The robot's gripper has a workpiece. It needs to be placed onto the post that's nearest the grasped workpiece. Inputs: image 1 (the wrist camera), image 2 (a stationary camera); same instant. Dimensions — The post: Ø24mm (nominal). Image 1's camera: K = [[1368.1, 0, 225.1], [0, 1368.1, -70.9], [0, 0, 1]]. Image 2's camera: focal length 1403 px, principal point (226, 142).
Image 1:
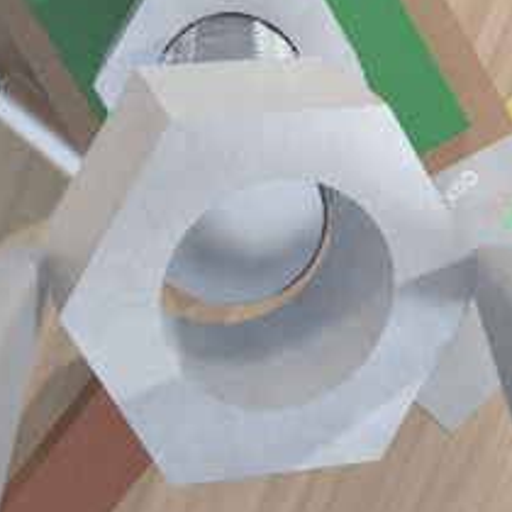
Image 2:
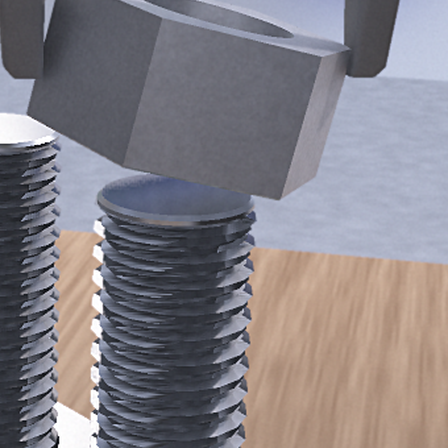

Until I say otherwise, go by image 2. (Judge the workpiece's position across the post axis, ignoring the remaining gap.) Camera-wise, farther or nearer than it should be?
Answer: Farther
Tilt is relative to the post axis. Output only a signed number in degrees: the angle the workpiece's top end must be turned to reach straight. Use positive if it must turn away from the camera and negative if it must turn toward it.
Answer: -3
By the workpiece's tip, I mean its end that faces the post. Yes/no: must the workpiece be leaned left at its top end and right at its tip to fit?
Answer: yes
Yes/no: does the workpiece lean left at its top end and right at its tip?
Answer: no
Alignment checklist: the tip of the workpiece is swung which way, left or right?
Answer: left
